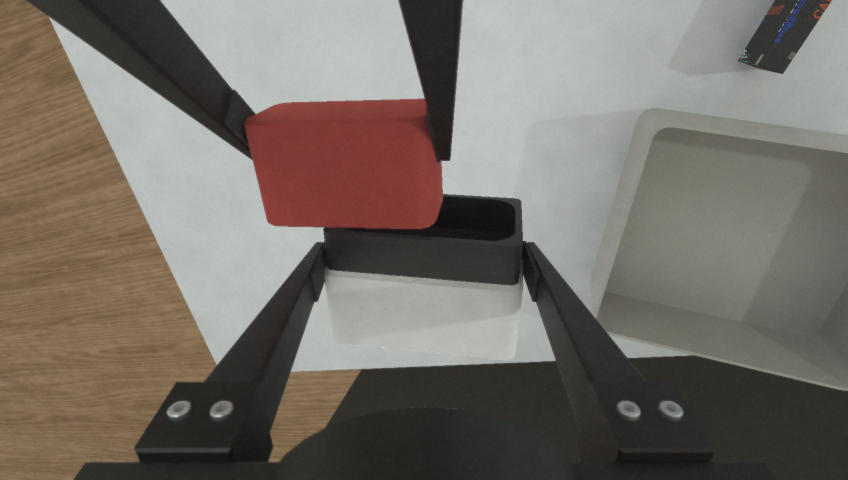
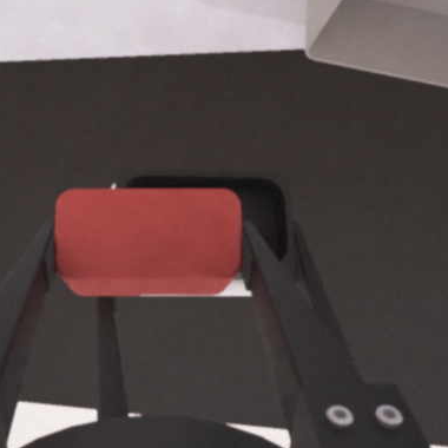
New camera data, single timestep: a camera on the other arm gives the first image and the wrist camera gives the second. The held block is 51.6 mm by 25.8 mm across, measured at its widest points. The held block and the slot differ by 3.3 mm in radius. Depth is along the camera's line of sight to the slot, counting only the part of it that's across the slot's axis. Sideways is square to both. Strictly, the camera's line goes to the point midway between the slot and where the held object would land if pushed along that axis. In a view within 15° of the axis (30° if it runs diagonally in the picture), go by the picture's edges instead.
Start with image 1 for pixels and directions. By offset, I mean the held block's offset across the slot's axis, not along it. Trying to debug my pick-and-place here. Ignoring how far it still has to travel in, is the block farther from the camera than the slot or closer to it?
Closer

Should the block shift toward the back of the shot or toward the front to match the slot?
Toward the back

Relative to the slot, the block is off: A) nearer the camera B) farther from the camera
A

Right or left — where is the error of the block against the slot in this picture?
Left

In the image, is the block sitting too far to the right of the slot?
No

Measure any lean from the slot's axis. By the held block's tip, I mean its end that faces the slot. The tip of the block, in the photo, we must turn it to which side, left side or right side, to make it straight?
left
